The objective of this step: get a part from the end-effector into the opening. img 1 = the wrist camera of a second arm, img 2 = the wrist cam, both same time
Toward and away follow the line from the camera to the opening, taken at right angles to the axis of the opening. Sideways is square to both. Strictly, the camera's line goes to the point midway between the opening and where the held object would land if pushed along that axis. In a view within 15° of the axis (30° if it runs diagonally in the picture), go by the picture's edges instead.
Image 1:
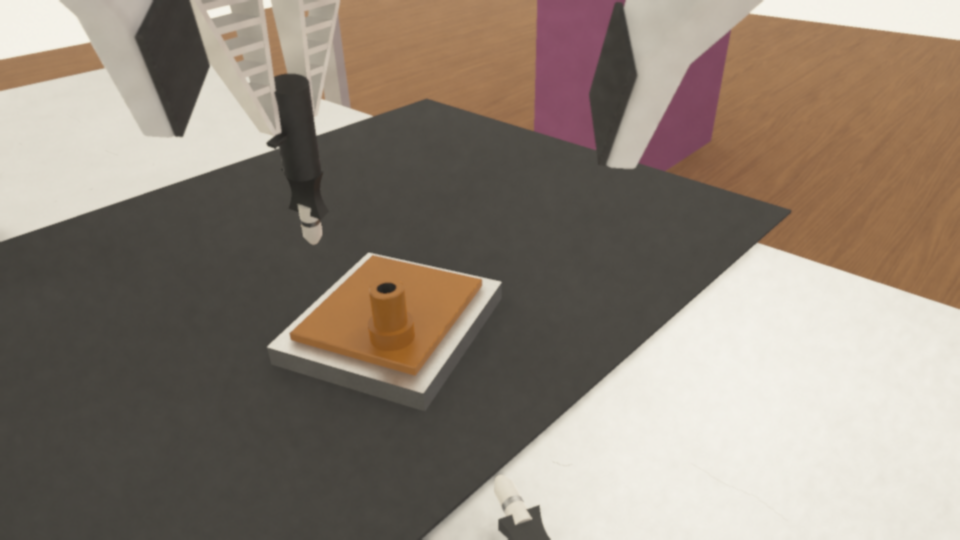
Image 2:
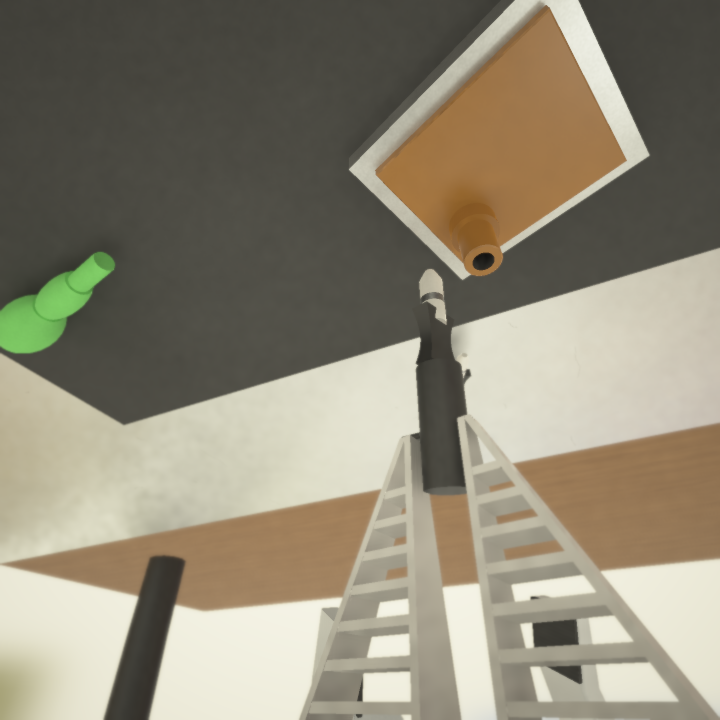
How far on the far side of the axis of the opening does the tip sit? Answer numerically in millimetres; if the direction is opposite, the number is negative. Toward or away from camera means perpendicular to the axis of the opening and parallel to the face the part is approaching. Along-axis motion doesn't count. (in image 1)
7

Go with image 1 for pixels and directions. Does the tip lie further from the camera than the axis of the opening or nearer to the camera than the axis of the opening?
further

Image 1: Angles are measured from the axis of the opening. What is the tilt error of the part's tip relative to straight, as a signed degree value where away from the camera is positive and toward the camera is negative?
+13°

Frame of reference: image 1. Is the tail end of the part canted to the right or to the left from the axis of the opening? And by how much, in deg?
right, 2°

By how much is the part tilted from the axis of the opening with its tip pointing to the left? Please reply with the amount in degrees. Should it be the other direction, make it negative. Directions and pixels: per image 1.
2
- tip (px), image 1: [313, 241]
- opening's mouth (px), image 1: [386, 288]
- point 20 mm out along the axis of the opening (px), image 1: [380, 236]
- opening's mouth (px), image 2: [483, 261]
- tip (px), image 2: [429, 272]
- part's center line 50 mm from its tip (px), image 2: [446, 458]
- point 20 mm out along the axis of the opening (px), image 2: [496, 305]
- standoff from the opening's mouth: 18 mm
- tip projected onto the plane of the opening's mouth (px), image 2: [423, 234]
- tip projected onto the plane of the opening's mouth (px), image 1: [322, 286]
